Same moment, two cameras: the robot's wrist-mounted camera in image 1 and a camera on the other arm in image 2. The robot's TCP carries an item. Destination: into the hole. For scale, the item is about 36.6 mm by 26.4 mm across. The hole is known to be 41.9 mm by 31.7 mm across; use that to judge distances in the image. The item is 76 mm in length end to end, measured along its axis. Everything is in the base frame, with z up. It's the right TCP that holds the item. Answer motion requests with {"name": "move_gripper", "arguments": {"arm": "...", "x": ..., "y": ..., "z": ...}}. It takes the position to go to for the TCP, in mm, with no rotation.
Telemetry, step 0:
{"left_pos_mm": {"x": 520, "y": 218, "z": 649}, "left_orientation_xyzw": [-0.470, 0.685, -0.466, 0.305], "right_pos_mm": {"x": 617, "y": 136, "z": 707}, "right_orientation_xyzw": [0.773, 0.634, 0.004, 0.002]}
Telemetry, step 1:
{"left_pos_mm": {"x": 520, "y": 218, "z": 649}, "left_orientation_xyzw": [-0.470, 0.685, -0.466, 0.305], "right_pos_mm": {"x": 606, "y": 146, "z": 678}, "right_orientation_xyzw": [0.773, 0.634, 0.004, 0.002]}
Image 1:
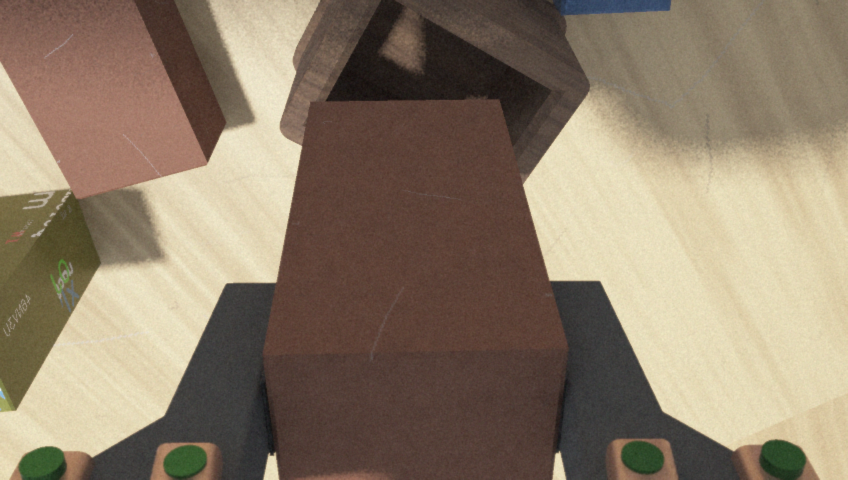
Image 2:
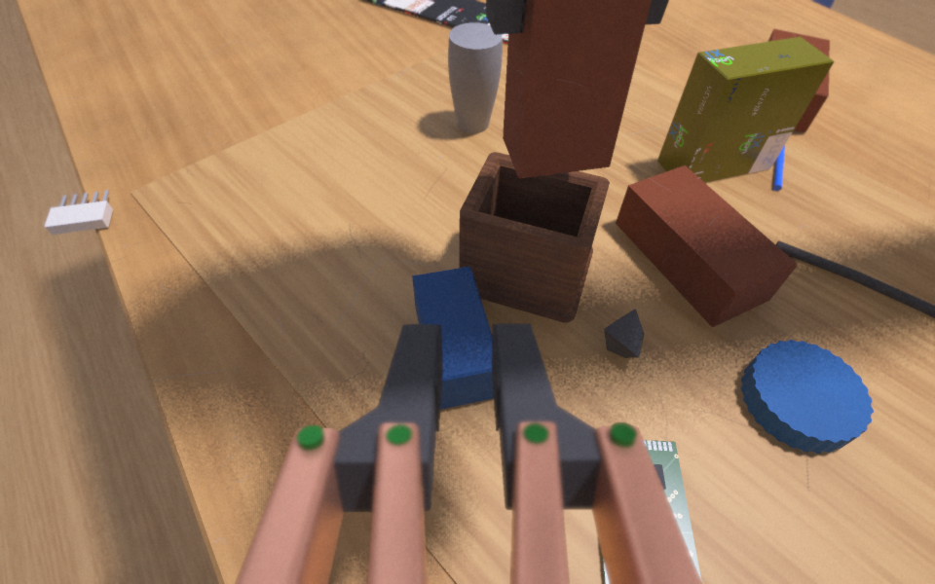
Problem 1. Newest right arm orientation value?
[0.773, 0.634, 0.004, 0.002]

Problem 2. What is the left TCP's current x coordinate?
520

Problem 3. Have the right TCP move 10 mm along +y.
{"name": "move_gripper", "arguments": {"arm": "right", "x": 606, "y": 156, "z": 678}}
